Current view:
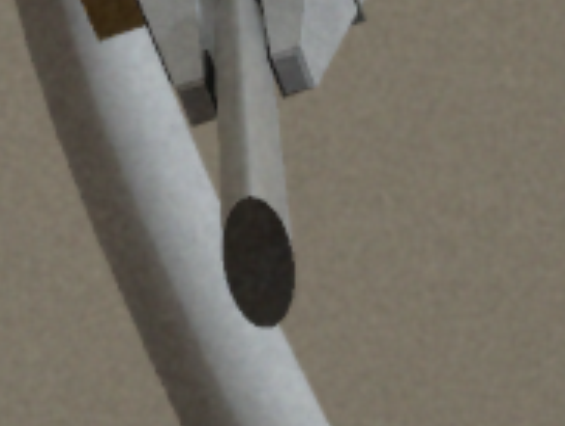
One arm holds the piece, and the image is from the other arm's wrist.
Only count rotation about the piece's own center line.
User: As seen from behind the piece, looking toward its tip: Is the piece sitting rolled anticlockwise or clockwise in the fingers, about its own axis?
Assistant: anticlockwise

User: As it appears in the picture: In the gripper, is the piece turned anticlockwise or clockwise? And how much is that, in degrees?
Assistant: 13 degrees clockwise
